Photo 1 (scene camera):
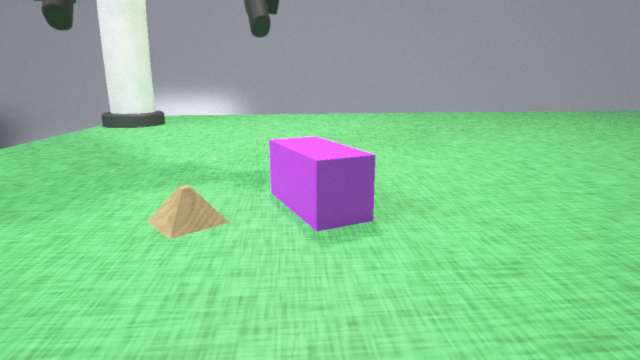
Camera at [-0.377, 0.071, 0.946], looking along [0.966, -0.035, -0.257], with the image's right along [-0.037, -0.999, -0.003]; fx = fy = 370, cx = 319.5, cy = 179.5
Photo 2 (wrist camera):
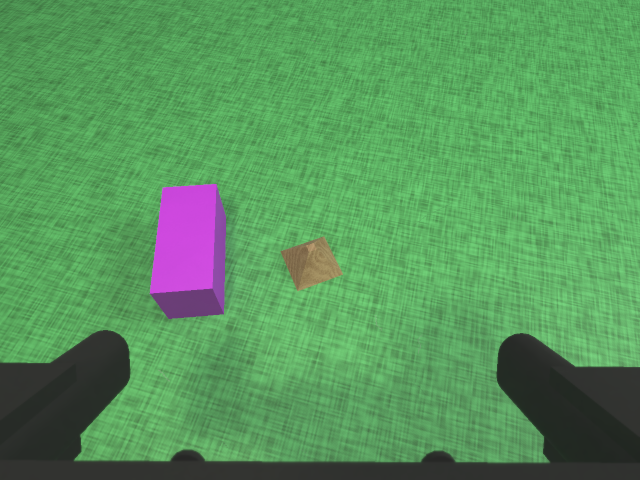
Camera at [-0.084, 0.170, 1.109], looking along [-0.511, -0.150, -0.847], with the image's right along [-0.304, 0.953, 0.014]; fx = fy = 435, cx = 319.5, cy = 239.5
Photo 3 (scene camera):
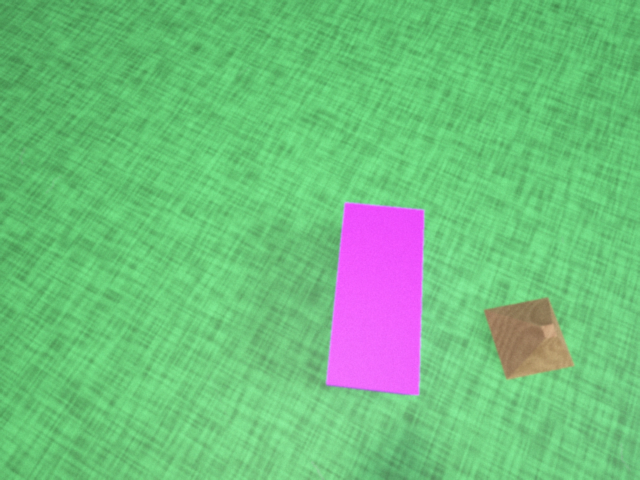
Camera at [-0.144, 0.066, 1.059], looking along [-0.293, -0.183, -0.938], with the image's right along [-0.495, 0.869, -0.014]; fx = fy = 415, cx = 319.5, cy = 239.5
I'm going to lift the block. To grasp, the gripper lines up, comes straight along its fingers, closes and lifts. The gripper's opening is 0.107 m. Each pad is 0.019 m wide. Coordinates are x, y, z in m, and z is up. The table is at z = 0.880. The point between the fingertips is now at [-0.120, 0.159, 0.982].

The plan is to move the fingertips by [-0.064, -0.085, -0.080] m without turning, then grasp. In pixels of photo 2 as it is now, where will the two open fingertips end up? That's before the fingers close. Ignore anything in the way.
[106, 247] and [299, 249]

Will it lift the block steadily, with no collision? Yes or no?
Yes

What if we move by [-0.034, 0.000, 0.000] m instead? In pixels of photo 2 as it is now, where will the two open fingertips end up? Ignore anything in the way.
[185, 263] and [505, 266]
